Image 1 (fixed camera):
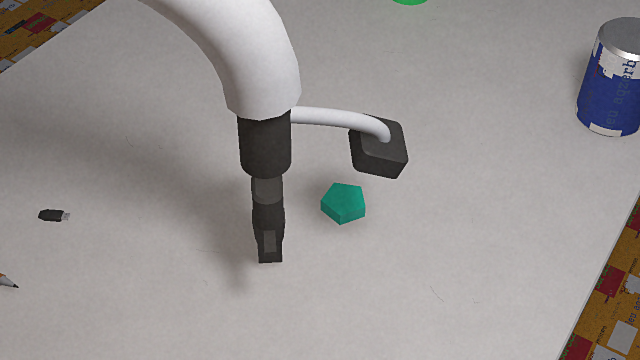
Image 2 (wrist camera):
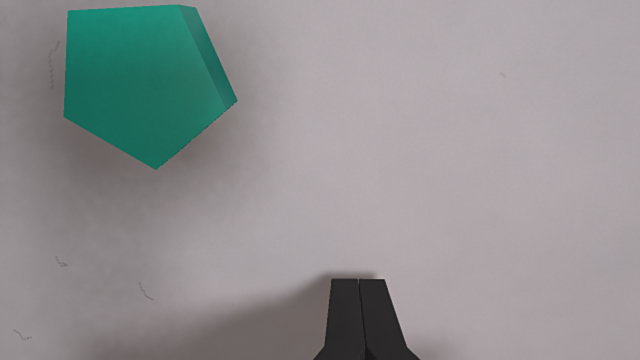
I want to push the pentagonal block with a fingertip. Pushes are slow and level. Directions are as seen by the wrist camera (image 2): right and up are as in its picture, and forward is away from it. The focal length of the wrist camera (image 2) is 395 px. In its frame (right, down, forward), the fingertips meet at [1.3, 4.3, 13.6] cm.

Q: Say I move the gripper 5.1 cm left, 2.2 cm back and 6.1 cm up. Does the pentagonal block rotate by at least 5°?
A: No.
